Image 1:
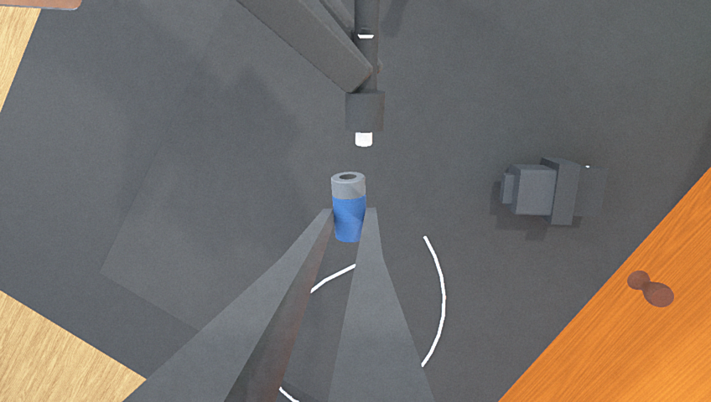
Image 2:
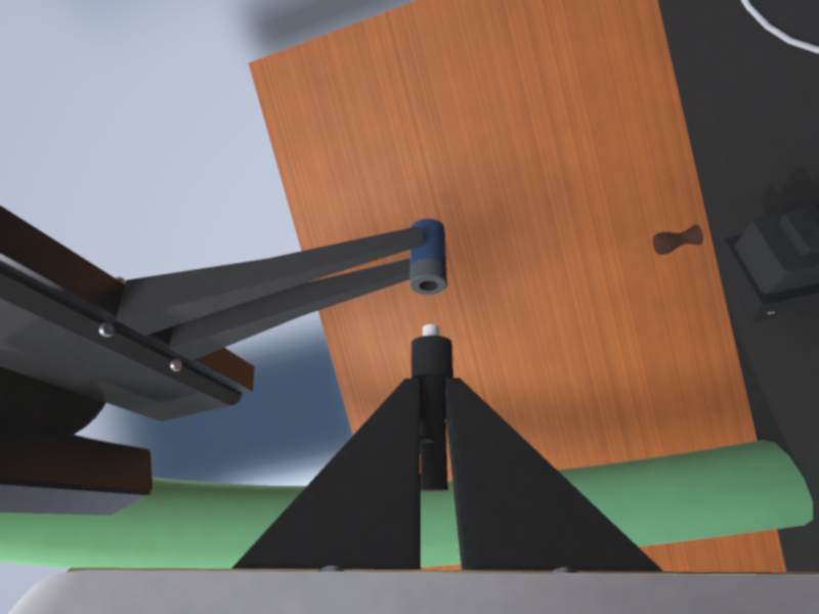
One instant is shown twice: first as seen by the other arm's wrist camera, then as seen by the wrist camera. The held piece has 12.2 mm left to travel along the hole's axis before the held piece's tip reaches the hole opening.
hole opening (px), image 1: (347, 176)
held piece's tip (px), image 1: (363, 144)
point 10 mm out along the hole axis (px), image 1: (346, 150)
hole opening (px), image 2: (428, 286)
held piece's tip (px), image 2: (431, 327)
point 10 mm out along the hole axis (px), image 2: (429, 312)
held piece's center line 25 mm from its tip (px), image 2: (432, 402)
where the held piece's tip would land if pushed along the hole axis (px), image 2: (430, 295)
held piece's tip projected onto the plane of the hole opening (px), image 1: (365, 176)

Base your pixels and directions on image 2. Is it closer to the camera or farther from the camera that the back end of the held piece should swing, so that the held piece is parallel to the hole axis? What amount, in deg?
4° closer

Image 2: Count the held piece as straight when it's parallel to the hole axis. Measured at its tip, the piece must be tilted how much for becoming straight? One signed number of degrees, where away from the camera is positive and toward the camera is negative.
+4°

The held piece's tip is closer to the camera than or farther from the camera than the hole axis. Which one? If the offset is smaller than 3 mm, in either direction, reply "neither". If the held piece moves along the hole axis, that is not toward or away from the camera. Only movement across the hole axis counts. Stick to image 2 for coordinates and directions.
farther

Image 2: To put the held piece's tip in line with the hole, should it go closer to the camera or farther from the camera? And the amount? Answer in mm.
6.4 mm closer

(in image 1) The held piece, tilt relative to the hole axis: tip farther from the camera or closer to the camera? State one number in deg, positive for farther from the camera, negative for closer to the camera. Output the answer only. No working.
1

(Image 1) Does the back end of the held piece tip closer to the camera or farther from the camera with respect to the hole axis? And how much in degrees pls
1° closer
